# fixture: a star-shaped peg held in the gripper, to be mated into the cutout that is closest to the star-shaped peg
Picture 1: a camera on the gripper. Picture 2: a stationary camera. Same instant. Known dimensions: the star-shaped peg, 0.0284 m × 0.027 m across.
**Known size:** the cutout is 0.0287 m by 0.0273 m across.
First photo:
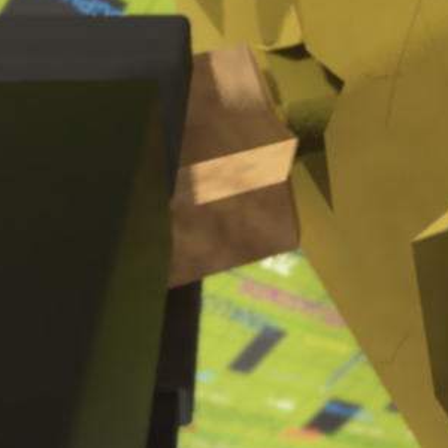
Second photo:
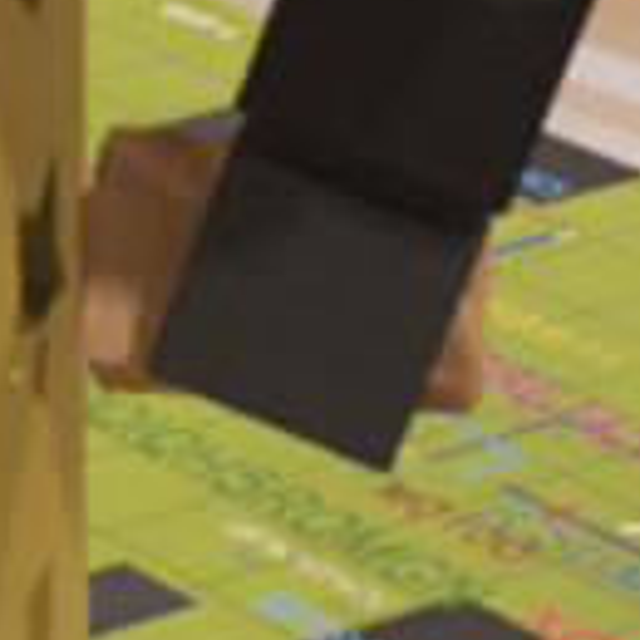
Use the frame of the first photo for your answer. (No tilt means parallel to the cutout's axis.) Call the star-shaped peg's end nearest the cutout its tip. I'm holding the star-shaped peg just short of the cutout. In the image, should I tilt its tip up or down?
Down
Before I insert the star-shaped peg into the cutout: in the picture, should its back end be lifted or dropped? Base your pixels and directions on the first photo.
Lifted
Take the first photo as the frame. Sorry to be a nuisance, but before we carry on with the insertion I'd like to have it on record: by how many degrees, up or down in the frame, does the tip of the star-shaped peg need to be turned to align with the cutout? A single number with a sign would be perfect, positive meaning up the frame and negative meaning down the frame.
-2°
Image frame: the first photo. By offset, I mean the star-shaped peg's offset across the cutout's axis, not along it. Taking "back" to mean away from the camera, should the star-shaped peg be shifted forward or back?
forward
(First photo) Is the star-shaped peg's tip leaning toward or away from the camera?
It's leaning toward the camera.
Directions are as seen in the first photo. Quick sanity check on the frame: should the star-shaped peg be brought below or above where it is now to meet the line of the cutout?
Above
